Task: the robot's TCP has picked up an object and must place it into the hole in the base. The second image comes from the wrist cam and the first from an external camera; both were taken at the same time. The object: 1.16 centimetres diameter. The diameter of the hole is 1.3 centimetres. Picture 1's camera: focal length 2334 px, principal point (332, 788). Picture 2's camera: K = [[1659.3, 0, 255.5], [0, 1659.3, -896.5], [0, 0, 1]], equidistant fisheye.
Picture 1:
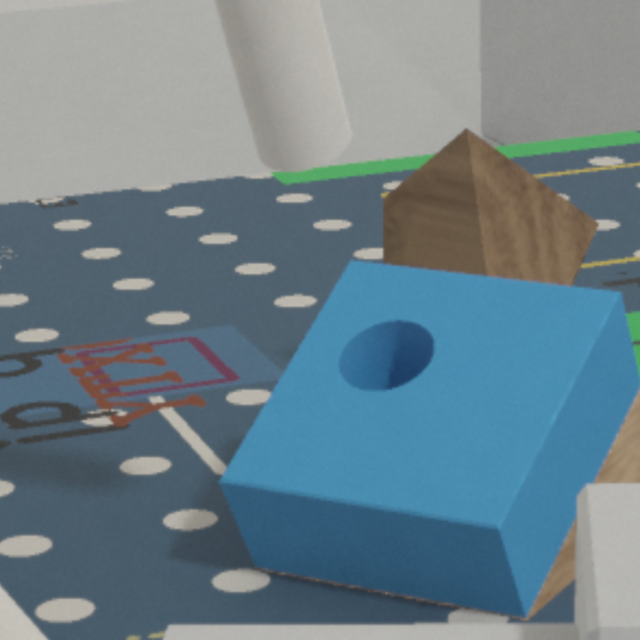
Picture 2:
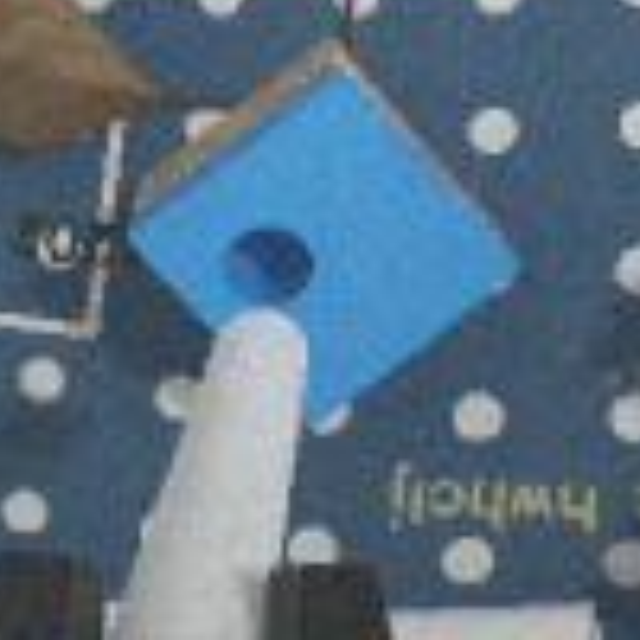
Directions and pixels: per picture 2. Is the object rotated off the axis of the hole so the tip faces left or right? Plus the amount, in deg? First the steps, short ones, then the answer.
Tip at (260, 351)
50 mm back along its center line: (230, 478)
If it were straight, that would be at (256, 508)
The difference has a component of 26.8 px left
At about 10.39 px/mm, that's 26.8 / 10.39 = 2.6 mm
Its back end leans asin(2.6 / 50) = 3° that way, so its tip points right
So: 3° right
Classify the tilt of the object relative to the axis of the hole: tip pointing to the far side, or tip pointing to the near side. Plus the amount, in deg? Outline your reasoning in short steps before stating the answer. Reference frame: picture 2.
Tip at (260, 351)
50 mm back along its center line: (230, 478)
If it were straight, that would be at (256, 508)
The difference has a component of 28.7 px to the near side
At about 8.36 px/mm, that's 28.7 / 8.36 = 3.4 mm
Its back end leans asin(3.4 / 50) = 4° that way, so its tip points to the far side
So: 4° to the far side
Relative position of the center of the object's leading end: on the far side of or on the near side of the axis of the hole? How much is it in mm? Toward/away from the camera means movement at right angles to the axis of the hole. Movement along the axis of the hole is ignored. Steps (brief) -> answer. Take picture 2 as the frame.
Picture 2: tip at (260, 351), hole at (268, 266)
Picture 1: tip at (304, 142), hole at (386, 355)
Let g be the gap along the axis, d the offset away from picture 2's camera, and s the offset to the right in picture 2
s ≈ -0.8 mm
In picture 2 it looks 11.5 mm out along the axis: 0.29 g + 0.96 d + 0.01 s = 11.5
In picture 1 it looks 27.0 mm out along the axis: 0.75 g - 0.14 d - 0.65 s = 27.0
Solving: g = 35.5 mm, d = 1.3 mm
So: 1.3 mm to the far side
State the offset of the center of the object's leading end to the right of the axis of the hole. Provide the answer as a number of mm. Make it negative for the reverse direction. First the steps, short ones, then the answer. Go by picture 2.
Tip at (260, 351), hole at (268, 266)
Gap along the axis ≈ 35.6 mm
Pushed straight in, it lands at (262, 273)
Its miss has a component of 5.5 px left
Scale that way ≈ 6.93 px/mm
Offset = 5.5 / 6.93 = 0.8 mm
So: -0.8
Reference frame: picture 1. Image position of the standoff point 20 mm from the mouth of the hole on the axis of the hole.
(348, 240)
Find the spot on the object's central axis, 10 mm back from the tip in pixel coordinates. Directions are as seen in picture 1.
(285, 70)
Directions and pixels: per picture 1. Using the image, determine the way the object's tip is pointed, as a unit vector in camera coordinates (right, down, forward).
[0.22, 0.64, 0.74]
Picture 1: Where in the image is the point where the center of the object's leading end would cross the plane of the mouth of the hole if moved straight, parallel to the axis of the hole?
(376, 356)
